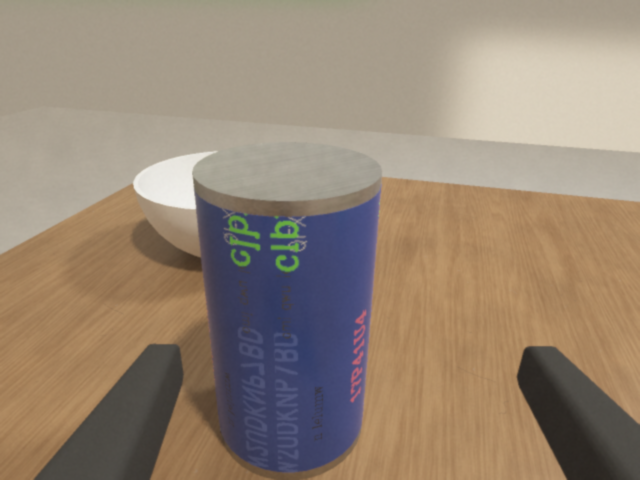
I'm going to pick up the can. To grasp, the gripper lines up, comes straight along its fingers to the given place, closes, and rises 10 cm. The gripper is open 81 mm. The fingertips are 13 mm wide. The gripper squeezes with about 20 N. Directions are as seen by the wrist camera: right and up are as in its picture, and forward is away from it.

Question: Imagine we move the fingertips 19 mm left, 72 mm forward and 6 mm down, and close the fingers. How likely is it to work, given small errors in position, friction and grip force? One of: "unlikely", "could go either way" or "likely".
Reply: could go either way

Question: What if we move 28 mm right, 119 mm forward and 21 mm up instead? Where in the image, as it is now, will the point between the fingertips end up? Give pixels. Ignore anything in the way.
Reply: (391, 256)

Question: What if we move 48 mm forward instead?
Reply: (342, 325)

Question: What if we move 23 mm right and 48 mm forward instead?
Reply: (408, 325)

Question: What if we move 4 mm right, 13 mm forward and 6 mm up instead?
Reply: (363, 327)

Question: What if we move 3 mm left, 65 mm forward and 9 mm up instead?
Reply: (333, 294)

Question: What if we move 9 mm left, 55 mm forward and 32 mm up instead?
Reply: (316, 232)

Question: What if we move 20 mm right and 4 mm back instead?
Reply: (438, 366)

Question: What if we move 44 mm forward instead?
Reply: (342, 327)
